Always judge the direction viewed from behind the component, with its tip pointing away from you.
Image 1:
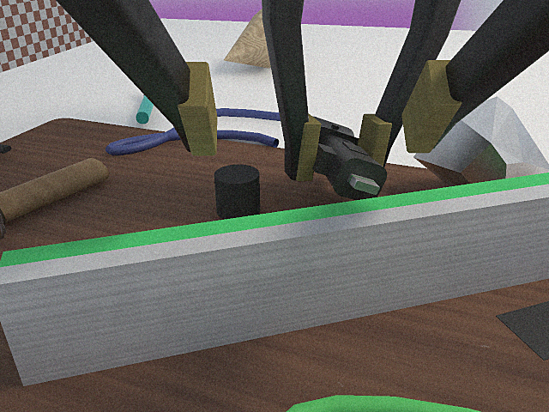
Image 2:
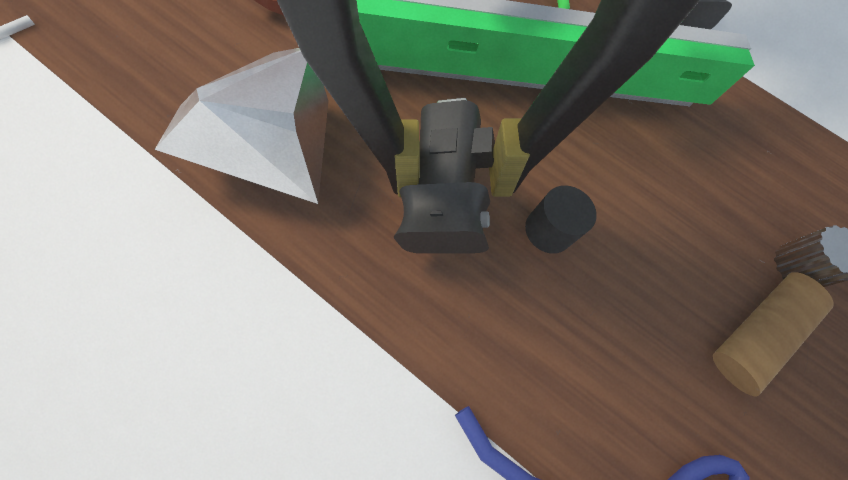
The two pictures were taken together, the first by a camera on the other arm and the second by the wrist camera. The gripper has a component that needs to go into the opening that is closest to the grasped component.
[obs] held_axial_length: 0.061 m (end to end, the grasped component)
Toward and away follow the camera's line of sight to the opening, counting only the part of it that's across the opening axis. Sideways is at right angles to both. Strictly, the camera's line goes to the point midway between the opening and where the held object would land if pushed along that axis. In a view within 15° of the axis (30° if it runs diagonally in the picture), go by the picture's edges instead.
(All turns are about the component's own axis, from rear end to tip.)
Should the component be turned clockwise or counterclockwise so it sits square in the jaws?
clockwise
